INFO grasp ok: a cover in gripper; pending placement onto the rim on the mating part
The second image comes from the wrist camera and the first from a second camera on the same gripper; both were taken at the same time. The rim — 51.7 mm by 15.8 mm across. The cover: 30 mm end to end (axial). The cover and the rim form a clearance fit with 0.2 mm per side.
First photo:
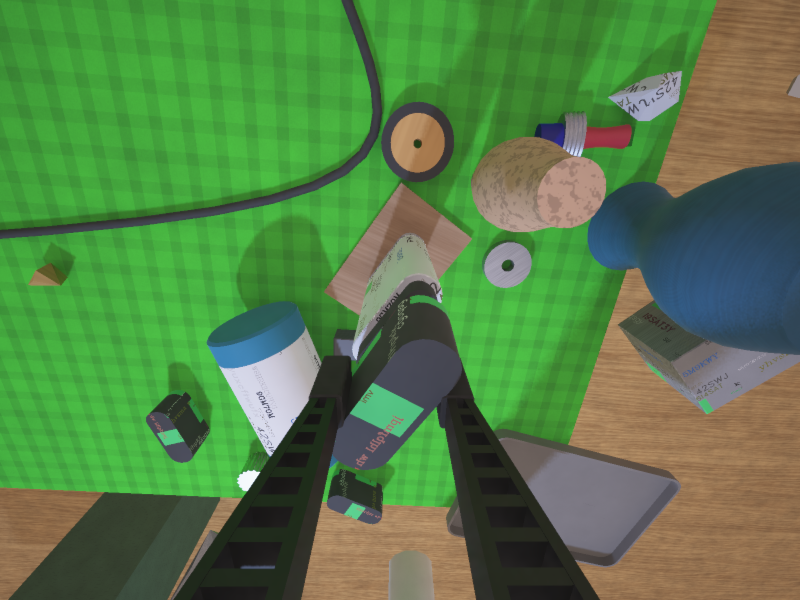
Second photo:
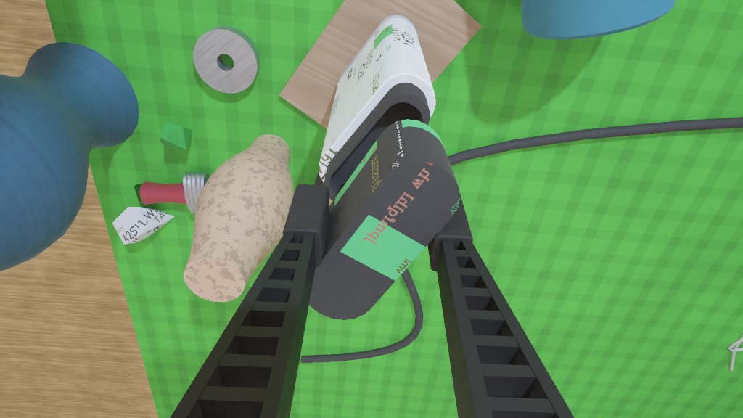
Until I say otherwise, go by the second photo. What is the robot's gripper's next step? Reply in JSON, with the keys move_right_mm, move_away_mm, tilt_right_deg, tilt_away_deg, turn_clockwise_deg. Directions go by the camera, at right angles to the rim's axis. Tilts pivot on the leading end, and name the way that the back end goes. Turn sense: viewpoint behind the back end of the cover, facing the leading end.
{"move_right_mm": -0.7, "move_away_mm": -3.5, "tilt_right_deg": -1, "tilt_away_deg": 3, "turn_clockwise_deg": 4}
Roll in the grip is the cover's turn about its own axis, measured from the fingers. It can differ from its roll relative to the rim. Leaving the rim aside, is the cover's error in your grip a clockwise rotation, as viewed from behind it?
Yes
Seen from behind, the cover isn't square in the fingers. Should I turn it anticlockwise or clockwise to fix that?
anticlockwise
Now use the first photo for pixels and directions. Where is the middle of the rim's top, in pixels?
(396, 336)
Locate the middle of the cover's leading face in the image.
(394, 355)
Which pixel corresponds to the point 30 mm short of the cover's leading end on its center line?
(391, 410)
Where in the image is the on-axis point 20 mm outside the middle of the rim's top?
(396, 359)
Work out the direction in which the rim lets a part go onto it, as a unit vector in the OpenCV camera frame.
[-0.01, -0.37, 0.93]
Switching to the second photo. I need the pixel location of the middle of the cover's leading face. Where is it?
(375, 195)
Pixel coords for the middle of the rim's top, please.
(374, 154)
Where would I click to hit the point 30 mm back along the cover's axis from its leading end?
(377, 248)
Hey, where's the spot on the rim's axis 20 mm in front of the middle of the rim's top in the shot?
(373, 181)
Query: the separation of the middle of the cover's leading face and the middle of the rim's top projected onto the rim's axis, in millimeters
22.6 mm
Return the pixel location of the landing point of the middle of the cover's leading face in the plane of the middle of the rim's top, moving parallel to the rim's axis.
(375, 162)
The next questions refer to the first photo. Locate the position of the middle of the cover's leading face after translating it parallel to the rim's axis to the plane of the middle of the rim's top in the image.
(394, 329)
